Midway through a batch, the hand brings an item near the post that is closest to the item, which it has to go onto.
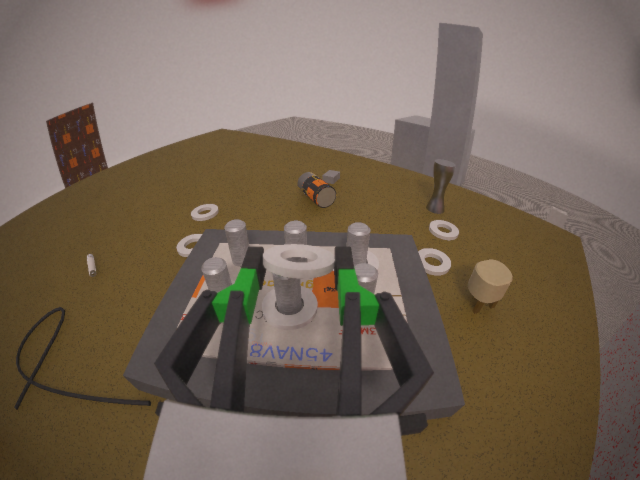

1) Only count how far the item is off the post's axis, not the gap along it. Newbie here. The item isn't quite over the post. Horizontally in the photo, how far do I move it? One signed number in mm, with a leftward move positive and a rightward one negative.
+8.2 mm
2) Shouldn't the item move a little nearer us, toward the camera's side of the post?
No
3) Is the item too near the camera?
Yes
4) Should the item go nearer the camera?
No
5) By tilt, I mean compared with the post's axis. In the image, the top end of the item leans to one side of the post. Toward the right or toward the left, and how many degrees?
Toward the right, 6.6°
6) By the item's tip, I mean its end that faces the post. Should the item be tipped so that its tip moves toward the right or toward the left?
Its tip should move toward the right.
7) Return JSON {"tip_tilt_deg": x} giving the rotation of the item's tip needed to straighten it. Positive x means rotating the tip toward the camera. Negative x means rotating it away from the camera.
{"tip_tilt_deg": -17.8}
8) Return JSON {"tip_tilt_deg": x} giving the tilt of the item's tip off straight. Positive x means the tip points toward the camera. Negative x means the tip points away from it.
{"tip_tilt_deg": 17.8}
